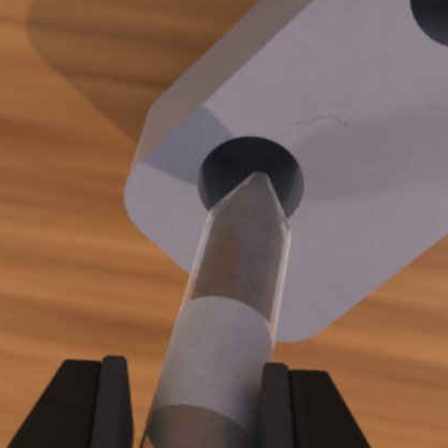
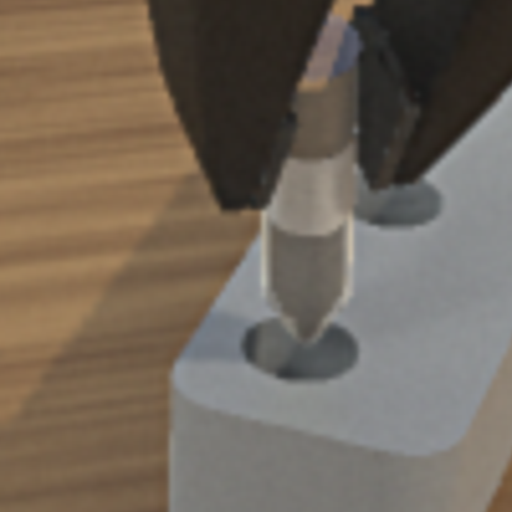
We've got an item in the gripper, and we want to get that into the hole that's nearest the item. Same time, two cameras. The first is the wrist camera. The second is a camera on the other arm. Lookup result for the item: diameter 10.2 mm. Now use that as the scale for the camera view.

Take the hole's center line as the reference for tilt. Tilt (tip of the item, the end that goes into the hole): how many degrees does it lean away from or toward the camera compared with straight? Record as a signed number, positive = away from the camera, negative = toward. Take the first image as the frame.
-14°
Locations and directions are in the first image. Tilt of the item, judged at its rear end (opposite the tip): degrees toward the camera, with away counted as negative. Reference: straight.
-14°
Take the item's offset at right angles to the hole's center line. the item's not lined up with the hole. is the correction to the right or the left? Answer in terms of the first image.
to the left
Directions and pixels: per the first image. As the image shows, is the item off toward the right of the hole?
Yes
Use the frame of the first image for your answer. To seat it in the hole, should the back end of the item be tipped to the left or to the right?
right
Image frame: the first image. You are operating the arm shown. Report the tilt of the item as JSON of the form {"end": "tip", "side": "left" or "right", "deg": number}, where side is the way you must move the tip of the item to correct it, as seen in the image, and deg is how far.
{"end": "tip", "side": "left", "deg": 10}
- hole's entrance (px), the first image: (250, 184)
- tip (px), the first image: (259, 179)
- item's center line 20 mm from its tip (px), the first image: (231, 301)
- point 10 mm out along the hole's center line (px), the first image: (251, 224)
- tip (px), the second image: (305, 337)
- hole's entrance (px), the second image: (300, 348)
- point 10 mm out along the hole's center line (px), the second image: (305, 275)
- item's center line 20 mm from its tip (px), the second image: (307, 223)
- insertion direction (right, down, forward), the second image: [-0.12, 0.75, 0.66]
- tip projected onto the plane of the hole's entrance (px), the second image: (305, 341)
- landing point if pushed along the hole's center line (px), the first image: (259, 177)
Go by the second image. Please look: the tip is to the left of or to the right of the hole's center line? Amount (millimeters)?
1 mm right
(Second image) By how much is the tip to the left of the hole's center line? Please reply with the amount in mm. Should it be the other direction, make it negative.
-1
